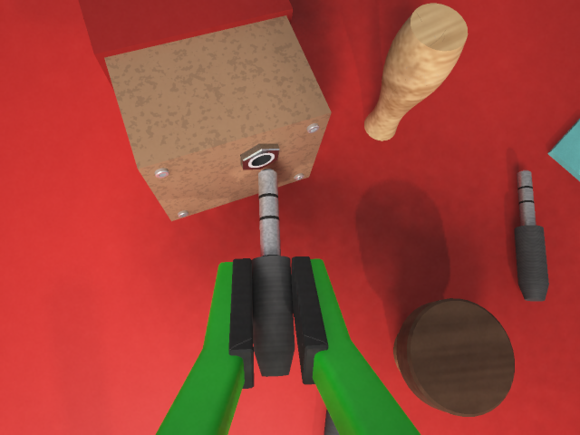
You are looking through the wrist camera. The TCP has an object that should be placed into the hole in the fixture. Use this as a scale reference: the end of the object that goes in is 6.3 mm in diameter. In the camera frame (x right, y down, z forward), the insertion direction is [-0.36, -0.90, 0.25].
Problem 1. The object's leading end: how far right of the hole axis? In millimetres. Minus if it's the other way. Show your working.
Tip at (267, 171), hole at (261, 160)
Gap along the axis ≈ 2.9 mm
Pushed straight in, it lands at (264, 164)
Its miss has a component of 1.6 px right
Scale that way ≈ 3.01 px/mm
Offset = 1.6 / 3.01 = 0.5 mm
Answer: 0.5
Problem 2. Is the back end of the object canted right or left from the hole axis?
left
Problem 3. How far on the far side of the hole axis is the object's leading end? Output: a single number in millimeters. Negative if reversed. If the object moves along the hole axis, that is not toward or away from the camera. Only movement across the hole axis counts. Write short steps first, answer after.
Tip at (267, 171), hole at (261, 160)
Gap along the axis ≈ 2.9 mm
Pushed straight in, it lands at (264, 164)
Its miss has a component of 4.6 px away from the camera
Scale that way ≈ 1.22 px/mm
Offset = 4.6 / 1.22 = 3.8 mm
Answer: 3.8
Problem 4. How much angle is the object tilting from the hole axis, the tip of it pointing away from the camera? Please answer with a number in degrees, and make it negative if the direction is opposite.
4
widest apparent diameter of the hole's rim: 21 px
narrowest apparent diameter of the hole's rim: 9 px
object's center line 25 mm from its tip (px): (270, 244)
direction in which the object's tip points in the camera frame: [-0.05, -0.95, 0.31]
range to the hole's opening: 13.0 cm
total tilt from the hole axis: 18°
